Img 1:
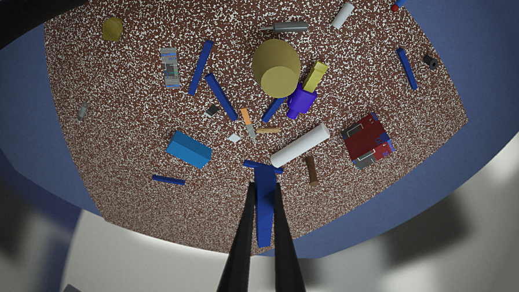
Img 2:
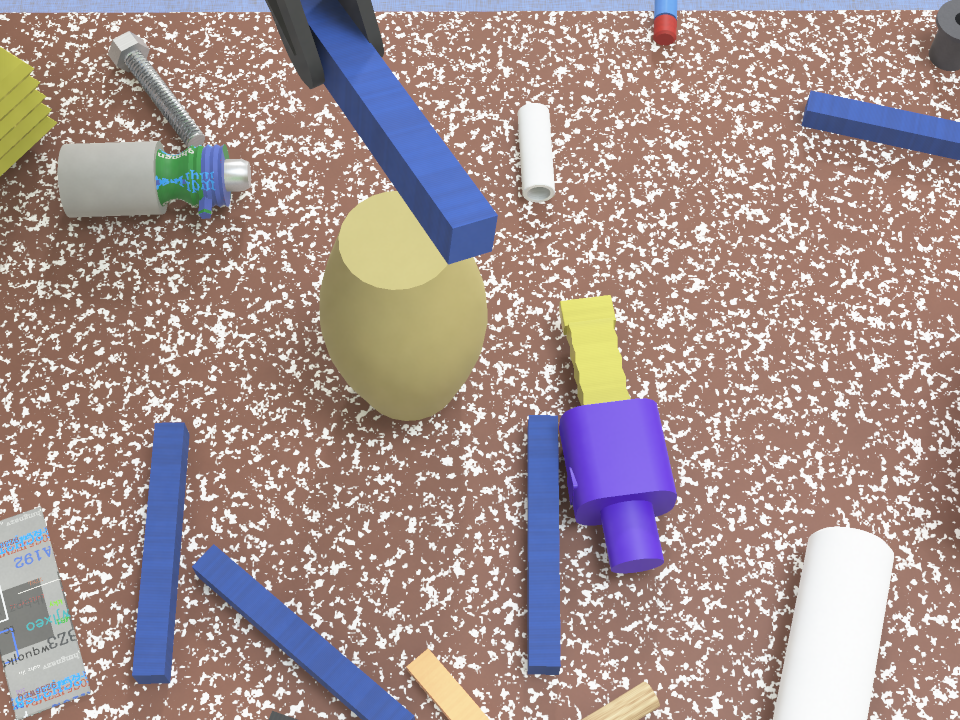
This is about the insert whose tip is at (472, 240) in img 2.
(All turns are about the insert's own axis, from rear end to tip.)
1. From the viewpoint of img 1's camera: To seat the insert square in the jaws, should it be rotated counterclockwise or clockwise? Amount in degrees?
14° clockwise
